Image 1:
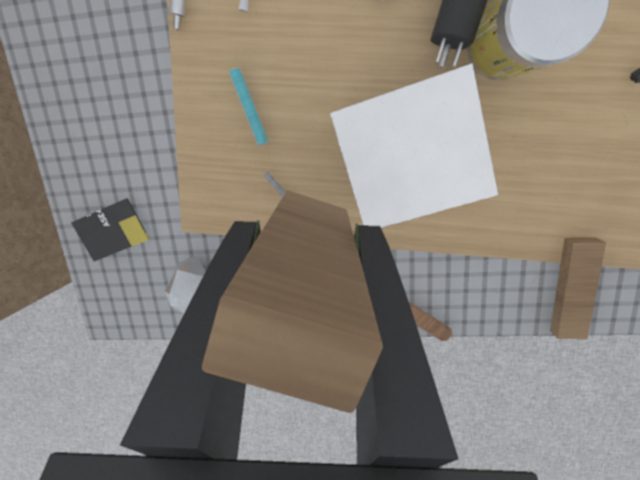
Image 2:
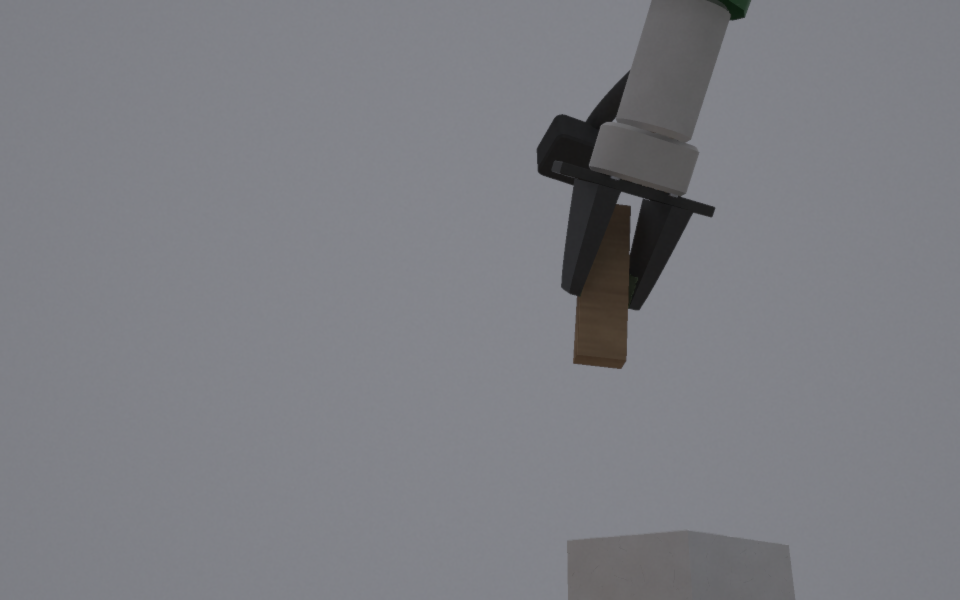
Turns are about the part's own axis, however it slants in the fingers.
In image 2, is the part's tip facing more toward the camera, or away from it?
Toward
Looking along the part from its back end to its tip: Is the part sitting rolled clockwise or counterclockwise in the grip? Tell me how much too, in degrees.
17° clockwise
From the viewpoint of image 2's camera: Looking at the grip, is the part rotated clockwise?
No
